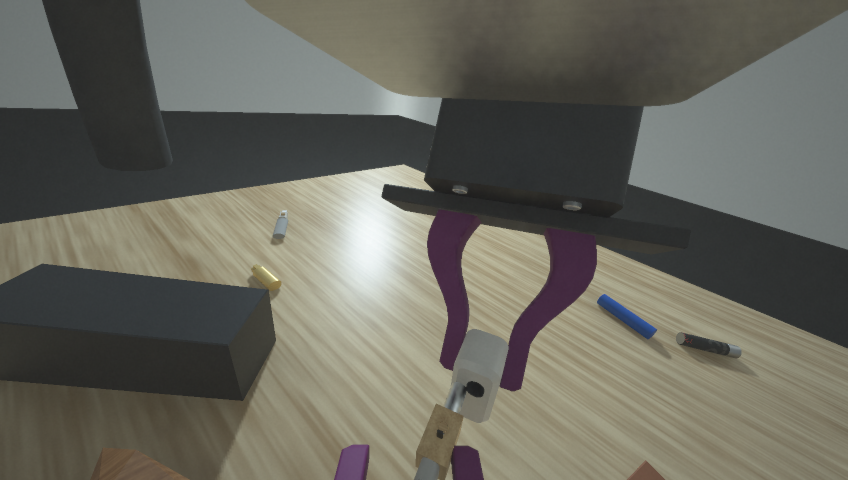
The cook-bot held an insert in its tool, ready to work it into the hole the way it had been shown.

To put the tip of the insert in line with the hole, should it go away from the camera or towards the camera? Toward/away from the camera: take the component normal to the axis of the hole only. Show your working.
Tip at [459, 388], hole at [475, 389]
Gap along the axis ≈ 1.2 mm
Pushed straight in, it lands at [460, 385]
Its miss has a component of 2.9 px away from the camera
Scale that way ≈ 1.73 px/mm
Offset = 2.9 / 1.73 = 1.7 mm
Answer: Towards

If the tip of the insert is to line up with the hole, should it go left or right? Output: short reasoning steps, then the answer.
Tip at [459, 388], hole at [475, 389]
Gap along the axis ≈ 1.2 mm
Pushed straight in, it lands at [460, 385]
Its miss has a component of 15.5 px left
Scale that way ≈ 3.11 px/mm
Offset = 15.5 / 3.11 = 5.0 mm
Answer: Right
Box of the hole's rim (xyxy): [466, 381, 483, 396]
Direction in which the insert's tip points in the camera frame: [0.40, -0.51, 0.76]
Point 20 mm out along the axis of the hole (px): [455, 450]
